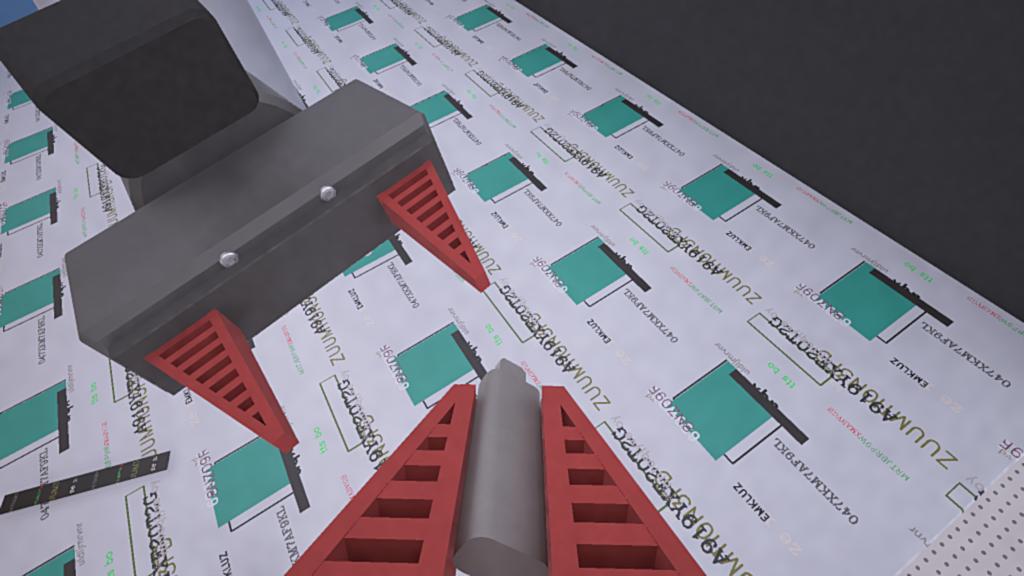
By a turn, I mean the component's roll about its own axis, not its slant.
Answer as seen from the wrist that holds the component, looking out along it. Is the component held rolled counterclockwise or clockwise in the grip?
clockwise

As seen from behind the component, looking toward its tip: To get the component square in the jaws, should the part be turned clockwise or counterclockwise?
counterclockwise

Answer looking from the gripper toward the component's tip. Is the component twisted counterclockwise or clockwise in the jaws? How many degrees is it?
clockwise, 32°

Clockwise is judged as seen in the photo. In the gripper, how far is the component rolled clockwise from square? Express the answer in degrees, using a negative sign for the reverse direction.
32
